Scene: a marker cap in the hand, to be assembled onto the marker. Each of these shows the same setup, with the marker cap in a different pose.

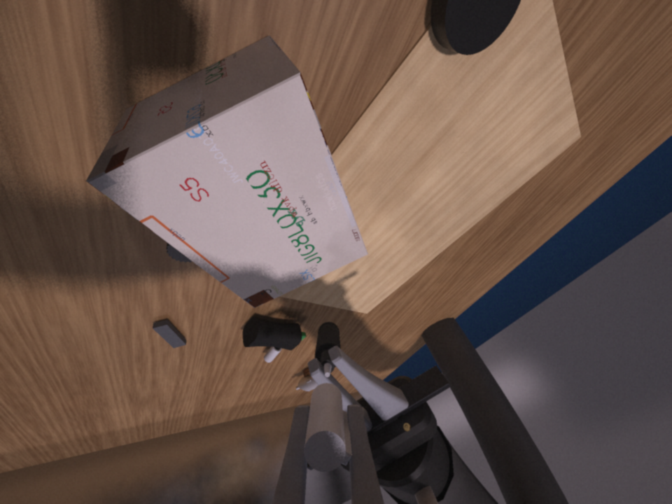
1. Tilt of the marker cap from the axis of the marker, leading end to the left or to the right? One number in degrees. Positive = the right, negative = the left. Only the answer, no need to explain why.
0

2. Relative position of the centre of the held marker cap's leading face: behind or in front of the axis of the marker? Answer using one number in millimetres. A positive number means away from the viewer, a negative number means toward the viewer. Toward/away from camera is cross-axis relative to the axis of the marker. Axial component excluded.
0.0

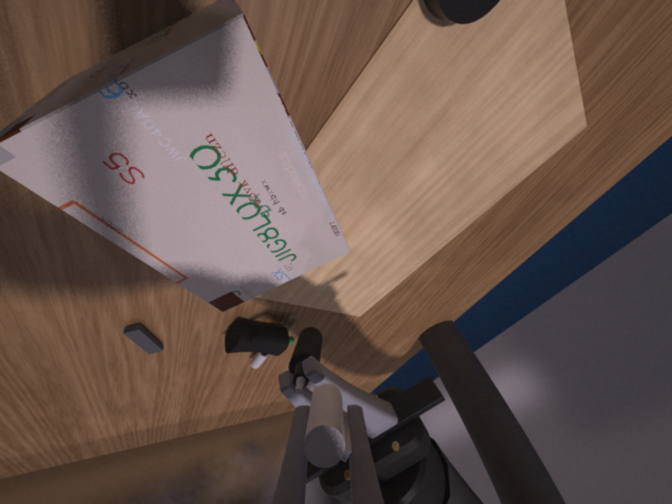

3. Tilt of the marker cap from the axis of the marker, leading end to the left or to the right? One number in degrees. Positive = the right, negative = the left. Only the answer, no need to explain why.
1

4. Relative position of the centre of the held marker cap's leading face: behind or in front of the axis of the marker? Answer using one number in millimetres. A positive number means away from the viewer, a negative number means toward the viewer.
1.1

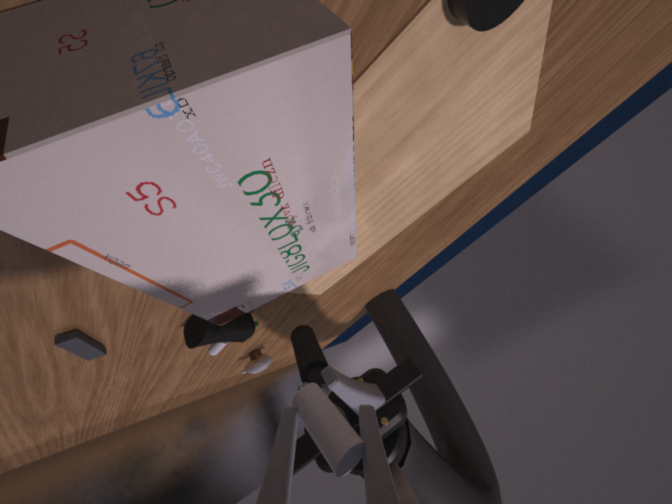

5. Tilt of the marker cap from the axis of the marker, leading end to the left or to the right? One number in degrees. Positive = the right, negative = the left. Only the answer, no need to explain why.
-18

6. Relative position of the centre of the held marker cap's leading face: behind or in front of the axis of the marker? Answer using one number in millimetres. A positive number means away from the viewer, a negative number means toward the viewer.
-10.5

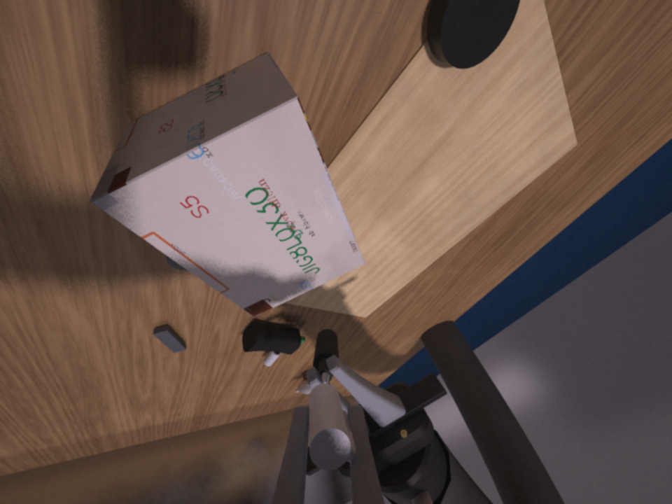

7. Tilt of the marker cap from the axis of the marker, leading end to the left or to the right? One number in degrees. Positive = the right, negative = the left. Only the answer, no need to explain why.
-5

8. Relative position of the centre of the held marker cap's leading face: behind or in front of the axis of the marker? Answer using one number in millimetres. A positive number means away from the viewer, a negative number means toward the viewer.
-6.2

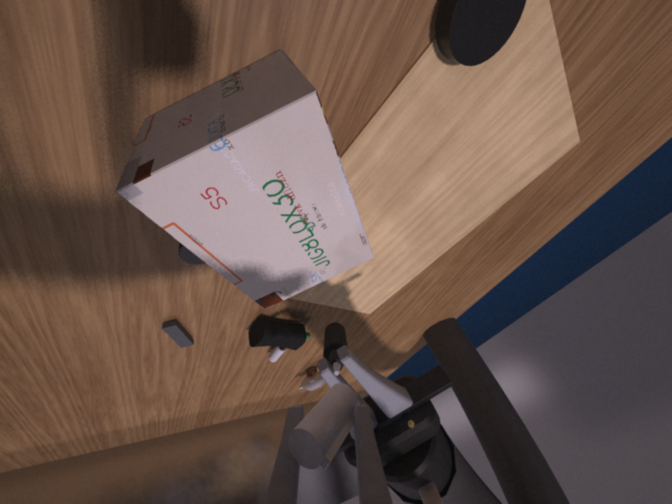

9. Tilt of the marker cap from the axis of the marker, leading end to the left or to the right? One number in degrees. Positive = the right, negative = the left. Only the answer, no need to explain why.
28

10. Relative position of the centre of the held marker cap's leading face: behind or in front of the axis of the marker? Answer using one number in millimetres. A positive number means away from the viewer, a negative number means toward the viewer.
-2.4

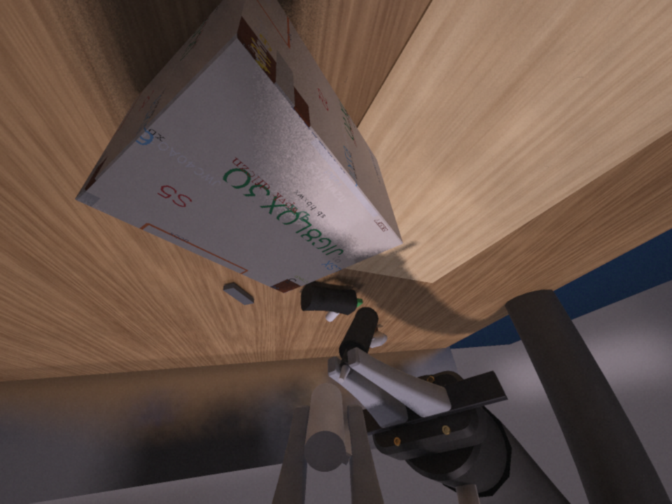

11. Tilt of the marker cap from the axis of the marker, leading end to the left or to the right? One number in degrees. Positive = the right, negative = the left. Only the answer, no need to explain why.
-12

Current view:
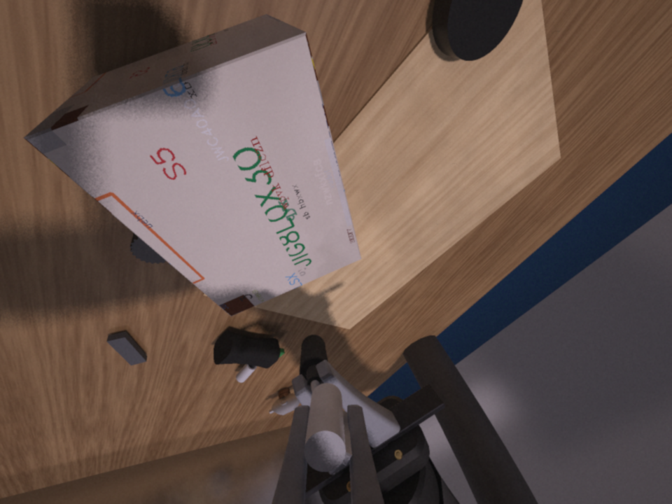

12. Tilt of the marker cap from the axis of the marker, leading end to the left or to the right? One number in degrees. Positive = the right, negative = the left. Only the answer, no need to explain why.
5

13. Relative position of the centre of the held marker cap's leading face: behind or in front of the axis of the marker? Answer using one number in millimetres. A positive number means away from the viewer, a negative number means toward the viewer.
1.4
